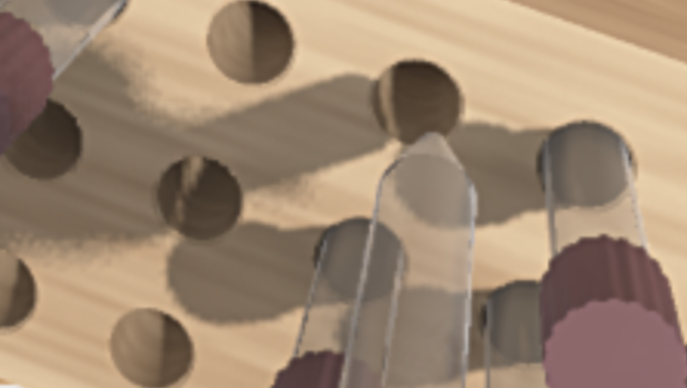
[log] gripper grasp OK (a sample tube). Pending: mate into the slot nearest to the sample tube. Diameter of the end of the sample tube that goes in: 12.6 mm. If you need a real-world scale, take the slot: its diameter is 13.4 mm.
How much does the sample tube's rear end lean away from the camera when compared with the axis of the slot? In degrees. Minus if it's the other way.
+8
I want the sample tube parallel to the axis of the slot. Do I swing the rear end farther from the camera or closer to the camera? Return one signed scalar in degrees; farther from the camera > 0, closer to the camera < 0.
-8
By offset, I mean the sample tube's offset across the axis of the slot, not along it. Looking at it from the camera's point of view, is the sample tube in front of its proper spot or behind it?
front
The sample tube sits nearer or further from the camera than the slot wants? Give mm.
Nearer, 2 mm.
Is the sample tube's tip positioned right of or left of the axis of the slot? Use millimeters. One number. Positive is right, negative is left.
+3
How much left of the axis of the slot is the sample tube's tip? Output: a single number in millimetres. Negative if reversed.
-3
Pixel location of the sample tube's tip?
(433, 142)
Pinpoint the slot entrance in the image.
(415, 104)
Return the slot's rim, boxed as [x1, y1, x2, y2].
[371, 61, 460, 147]
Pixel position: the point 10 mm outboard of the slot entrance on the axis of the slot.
(410, 136)
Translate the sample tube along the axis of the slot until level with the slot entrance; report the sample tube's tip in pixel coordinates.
(438, 99)
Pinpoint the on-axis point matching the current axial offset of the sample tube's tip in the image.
(408, 148)
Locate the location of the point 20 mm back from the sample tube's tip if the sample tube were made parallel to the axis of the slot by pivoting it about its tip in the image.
(422, 223)
